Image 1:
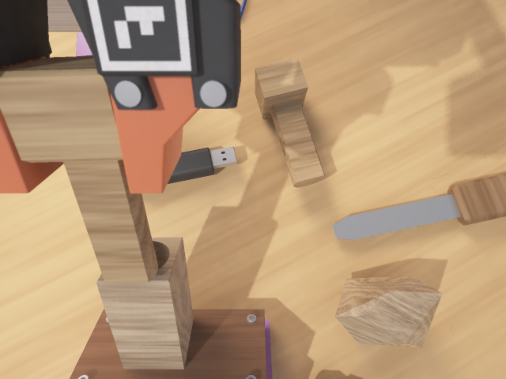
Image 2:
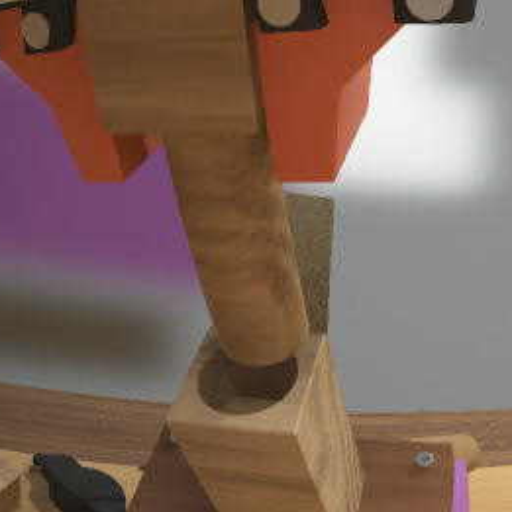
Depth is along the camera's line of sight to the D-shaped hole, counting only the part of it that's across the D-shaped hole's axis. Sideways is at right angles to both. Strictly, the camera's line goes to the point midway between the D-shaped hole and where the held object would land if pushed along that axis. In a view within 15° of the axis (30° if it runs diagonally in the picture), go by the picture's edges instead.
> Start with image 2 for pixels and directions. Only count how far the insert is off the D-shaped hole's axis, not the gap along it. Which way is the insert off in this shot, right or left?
It's off to the right.
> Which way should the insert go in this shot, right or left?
It should go left.
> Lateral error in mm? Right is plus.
4.9 mm
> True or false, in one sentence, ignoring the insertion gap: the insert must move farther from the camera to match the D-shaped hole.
False, it must not move farther from the camera.
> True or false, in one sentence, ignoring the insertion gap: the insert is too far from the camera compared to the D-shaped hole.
True, it is too far from the camera.
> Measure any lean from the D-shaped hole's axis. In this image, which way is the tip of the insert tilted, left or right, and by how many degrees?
Left, 1.5 degrees
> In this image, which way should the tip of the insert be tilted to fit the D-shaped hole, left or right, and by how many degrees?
Right, 1.5 degrees
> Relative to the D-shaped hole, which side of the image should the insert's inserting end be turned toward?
Right
